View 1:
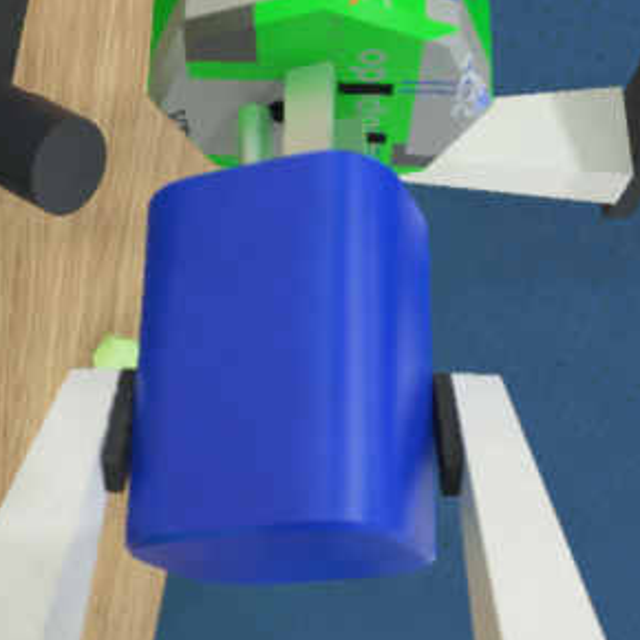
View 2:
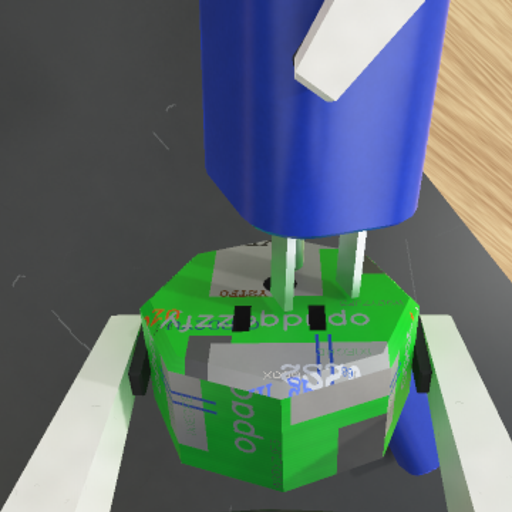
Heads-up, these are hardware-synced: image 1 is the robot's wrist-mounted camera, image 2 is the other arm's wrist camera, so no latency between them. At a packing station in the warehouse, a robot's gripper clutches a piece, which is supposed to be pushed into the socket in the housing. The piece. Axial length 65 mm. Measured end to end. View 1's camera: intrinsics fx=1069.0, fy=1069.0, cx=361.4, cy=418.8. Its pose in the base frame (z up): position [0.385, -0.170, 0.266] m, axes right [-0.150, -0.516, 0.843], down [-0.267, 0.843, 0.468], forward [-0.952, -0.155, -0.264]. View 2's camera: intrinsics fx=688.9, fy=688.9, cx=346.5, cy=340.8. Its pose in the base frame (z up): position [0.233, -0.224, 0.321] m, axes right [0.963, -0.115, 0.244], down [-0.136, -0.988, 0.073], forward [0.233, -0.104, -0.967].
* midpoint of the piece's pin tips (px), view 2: (302, 282)
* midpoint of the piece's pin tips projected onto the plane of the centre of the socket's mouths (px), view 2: (302, 286)
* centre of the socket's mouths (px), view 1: (327, 113)
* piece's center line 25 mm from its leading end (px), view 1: (290, 263)
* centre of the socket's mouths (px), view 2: (279, 301)
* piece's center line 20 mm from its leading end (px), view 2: (309, 177)
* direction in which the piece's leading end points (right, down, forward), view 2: [-0.09, 0.80, 0.59]
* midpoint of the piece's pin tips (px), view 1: (293, 102)

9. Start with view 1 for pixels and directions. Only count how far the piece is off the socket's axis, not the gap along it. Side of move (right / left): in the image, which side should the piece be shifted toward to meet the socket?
Right

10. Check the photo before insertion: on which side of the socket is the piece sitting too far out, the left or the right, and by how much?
The left, 4.8 mm
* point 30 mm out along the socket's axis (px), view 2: (275, 133)
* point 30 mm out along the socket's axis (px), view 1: (325, 308)
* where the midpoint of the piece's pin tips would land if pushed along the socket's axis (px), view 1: (293, 96)
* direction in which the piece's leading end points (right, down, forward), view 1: [0.00, -0.95, 0.33]

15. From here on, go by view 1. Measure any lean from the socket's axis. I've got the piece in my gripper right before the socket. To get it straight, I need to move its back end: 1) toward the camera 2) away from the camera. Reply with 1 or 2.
2

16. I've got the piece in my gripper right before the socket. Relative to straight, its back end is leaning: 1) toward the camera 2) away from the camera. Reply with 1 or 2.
1
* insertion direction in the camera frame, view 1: [0.00, -0.96, 0.28]

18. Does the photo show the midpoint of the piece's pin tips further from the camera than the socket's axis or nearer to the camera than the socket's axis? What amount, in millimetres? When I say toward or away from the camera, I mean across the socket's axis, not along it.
4.1 mm nearer

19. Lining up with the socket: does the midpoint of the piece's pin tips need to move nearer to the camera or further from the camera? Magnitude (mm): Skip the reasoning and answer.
4.1 mm further

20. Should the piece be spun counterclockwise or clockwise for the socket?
Clockwise

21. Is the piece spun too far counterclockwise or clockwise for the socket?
Counterclockwise
